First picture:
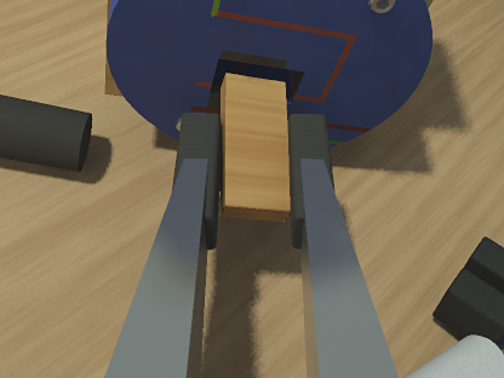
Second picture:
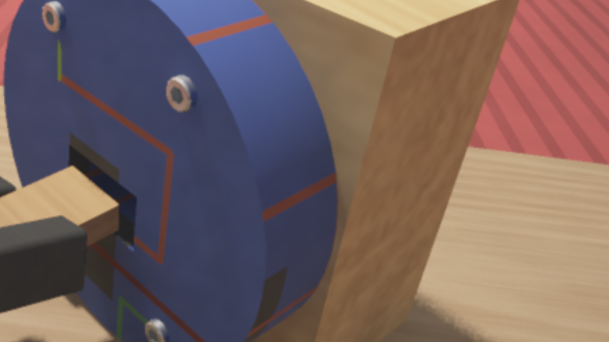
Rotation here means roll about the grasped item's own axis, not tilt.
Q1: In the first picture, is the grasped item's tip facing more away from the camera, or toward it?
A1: away
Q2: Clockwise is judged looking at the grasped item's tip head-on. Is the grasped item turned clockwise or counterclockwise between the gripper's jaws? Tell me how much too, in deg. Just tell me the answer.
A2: 14° counterclockwise
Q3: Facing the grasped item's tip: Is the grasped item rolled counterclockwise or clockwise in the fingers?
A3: counterclockwise
